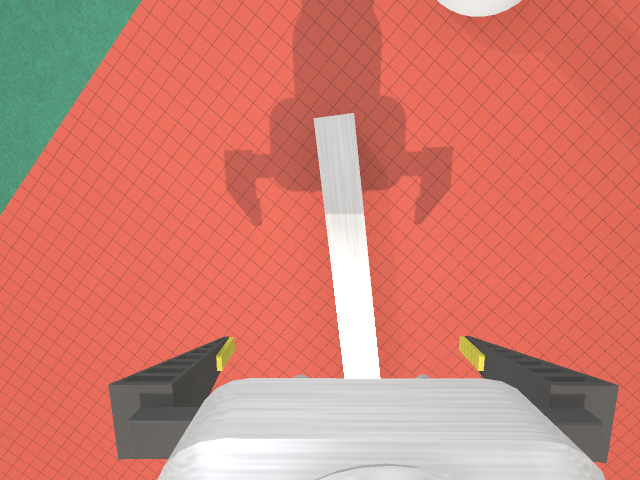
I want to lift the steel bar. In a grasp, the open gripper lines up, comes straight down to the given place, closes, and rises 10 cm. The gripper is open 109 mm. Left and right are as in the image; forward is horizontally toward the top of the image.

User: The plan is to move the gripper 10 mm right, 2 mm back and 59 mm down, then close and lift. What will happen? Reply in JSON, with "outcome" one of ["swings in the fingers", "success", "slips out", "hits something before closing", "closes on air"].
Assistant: {"outcome": "success"}

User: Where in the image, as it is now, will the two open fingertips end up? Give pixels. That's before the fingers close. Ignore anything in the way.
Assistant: [277, 302] and [430, 301]

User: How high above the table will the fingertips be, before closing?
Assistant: 15 mm

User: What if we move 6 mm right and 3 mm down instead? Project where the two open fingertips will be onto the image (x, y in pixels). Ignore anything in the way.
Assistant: [248, 340] and [468, 339]

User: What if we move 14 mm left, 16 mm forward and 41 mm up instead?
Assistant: [147, 362] and [485, 362]
